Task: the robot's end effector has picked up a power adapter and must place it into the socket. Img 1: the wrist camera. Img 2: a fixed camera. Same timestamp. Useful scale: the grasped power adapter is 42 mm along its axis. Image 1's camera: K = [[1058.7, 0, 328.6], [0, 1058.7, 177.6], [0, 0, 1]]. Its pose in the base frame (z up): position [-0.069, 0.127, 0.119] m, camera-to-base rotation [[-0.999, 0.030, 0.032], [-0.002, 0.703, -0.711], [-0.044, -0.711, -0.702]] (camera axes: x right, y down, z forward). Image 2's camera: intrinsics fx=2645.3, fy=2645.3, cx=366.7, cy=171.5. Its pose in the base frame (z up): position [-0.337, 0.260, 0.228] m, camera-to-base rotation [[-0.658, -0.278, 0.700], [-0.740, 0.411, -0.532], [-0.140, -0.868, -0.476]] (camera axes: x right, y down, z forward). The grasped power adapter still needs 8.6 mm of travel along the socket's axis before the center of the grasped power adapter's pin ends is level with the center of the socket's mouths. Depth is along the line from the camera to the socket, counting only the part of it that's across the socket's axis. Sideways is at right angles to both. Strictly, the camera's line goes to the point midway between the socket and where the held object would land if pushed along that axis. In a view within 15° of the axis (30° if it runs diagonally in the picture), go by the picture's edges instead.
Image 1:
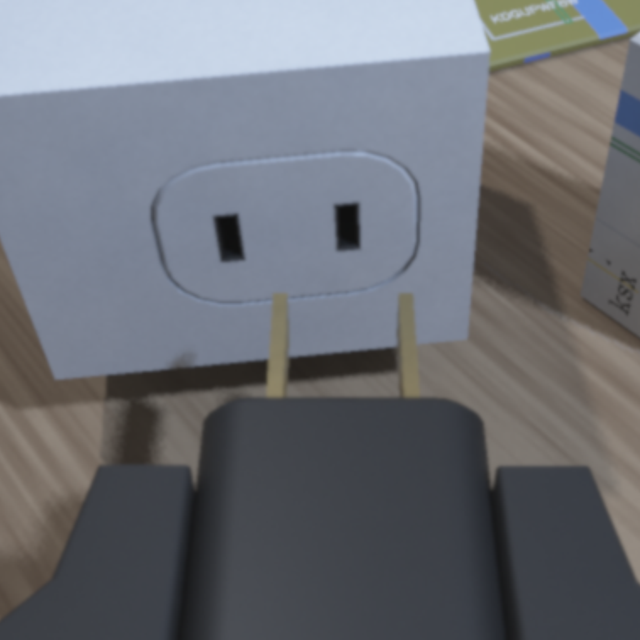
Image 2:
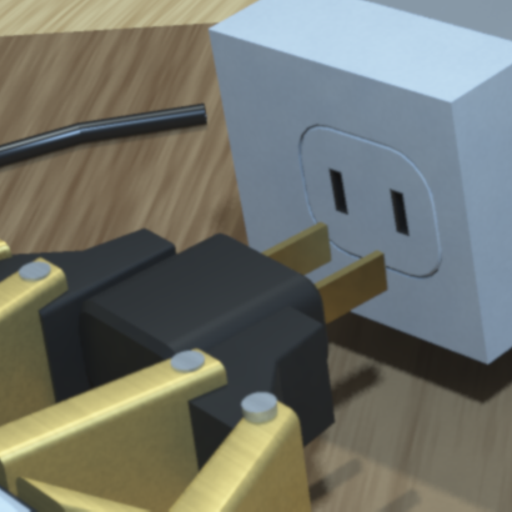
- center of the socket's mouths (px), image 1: (288, 233)
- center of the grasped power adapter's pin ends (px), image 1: (343, 310)
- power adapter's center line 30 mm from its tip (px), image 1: (343, 591)
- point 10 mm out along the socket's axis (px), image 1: (294, 306)
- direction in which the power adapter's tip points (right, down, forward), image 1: [0.01, -0.68, 0.73]
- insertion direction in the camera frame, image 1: [-0.09, -0.70, 0.71]
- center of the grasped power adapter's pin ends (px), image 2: (355, 254)
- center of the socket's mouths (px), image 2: (368, 202)
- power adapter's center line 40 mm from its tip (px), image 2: (140, 370)
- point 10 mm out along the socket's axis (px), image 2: (322, 231)
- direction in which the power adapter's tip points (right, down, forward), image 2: [0.75, -0.39, 0.54]
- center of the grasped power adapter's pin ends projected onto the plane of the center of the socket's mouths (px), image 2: (395, 228)
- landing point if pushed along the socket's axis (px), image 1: (335, 248)

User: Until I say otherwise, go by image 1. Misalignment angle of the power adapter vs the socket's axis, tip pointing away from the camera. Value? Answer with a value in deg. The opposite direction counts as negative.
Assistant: 2

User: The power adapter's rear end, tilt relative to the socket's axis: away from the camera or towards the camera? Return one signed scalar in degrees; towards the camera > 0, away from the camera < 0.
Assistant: 2

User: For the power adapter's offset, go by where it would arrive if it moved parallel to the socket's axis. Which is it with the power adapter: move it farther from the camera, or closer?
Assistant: Move it closer to the camera, 3 mm.

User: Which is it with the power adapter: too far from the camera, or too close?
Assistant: Too far from the camera, 3 mm.

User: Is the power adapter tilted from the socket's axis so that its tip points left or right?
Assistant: right

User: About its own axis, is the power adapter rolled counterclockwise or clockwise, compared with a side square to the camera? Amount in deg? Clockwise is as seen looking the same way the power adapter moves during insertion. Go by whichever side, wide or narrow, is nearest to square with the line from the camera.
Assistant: 0°

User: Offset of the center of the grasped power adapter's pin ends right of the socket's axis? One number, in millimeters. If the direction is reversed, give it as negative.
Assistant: 5

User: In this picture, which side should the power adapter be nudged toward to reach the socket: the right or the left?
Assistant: It should be nudged toward the left.

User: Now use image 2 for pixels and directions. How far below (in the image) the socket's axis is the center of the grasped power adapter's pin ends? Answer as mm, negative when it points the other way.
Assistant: 5

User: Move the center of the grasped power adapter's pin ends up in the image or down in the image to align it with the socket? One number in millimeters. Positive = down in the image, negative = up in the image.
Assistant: -5
